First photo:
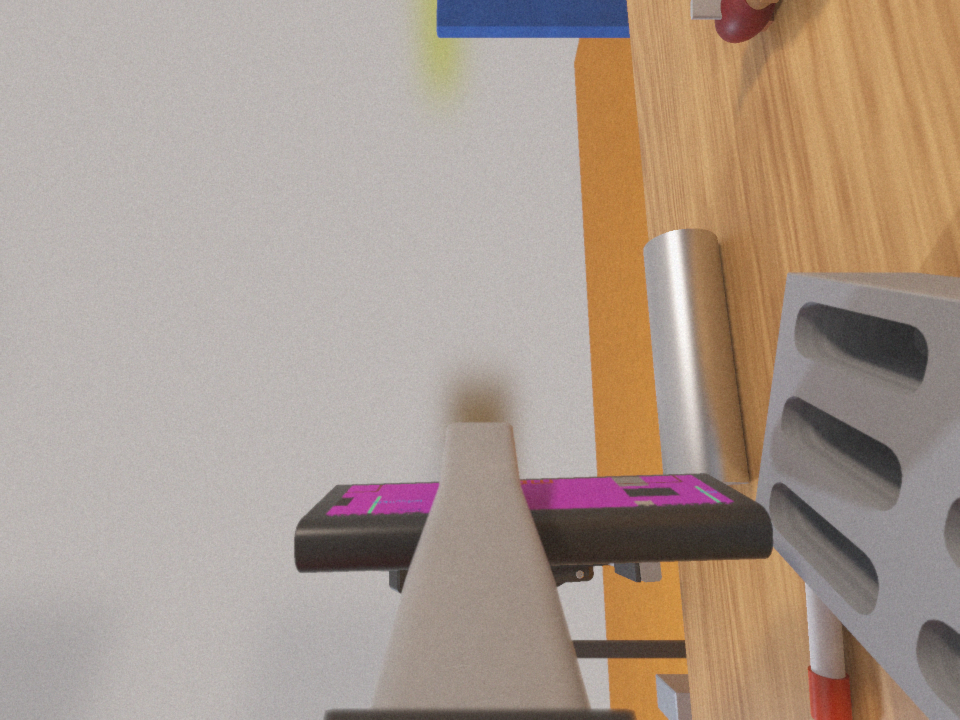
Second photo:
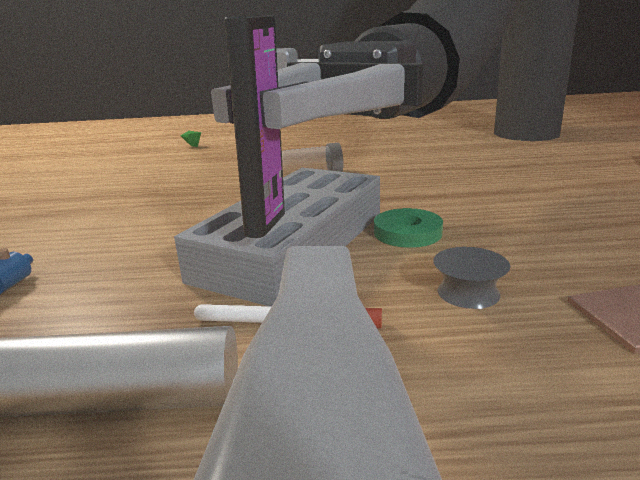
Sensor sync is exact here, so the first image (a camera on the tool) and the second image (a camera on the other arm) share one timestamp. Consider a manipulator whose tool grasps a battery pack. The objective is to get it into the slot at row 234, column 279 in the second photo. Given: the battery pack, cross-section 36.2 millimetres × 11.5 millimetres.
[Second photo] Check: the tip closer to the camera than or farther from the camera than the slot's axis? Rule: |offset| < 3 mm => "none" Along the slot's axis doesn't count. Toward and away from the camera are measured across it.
Closer
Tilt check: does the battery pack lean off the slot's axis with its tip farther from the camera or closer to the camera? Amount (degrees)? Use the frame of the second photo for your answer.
Farther, 1°
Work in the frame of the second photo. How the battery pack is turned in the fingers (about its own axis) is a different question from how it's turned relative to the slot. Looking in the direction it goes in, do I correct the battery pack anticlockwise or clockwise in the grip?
clockwise
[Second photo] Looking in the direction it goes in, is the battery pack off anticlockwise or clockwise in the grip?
anticlockwise
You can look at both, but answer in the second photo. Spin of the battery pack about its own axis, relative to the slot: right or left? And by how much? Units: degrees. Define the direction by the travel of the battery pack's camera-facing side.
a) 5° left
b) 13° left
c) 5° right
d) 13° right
d
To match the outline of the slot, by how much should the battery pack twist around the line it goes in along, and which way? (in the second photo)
Clockwise, 13°.
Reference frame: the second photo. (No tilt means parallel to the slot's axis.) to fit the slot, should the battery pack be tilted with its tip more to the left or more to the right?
right
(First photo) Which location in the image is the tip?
(732, 511)
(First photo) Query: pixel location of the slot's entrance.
(815, 540)
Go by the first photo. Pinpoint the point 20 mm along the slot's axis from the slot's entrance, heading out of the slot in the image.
(722, 540)
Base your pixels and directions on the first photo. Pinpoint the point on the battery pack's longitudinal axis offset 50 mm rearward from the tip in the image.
(523, 517)
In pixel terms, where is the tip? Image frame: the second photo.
(265, 223)
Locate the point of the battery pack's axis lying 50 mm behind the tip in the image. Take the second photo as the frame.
(258, 127)
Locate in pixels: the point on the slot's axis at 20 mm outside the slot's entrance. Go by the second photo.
(276, 200)
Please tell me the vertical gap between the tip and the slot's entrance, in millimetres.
11.6 mm
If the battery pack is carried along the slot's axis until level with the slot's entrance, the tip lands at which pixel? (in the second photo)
(267, 244)
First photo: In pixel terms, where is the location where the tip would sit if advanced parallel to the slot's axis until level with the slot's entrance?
(781, 511)
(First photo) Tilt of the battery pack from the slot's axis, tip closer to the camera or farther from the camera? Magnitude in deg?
Closer, 1°
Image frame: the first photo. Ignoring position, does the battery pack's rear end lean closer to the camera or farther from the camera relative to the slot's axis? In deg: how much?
Farther, 1°
